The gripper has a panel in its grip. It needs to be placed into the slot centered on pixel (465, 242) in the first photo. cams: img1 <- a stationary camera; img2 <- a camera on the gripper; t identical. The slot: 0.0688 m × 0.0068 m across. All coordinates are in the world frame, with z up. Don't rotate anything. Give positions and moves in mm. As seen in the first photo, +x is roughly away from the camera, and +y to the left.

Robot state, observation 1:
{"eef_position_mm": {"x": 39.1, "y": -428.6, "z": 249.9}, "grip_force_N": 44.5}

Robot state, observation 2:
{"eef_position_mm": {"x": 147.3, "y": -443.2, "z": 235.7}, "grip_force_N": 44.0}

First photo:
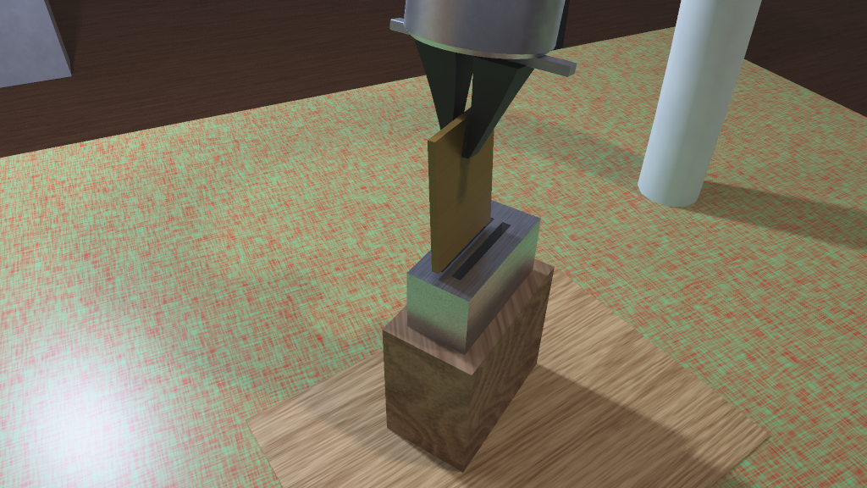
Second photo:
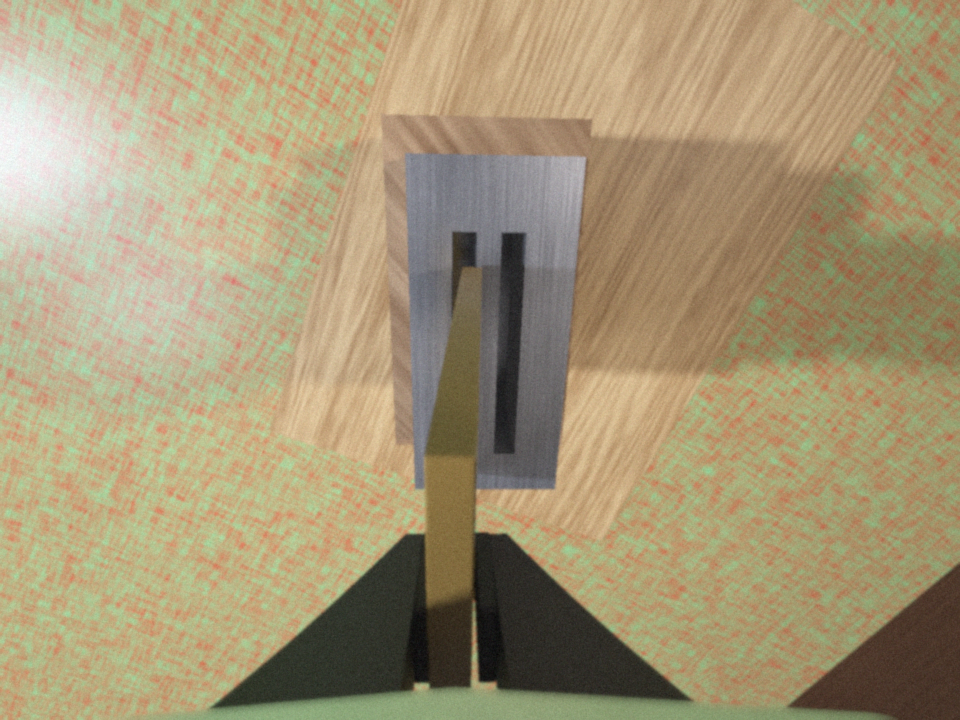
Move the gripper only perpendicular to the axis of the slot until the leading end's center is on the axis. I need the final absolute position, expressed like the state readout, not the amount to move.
{"x": 155.1, "y": -445.2, "z": 235.7}

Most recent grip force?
44.0 N
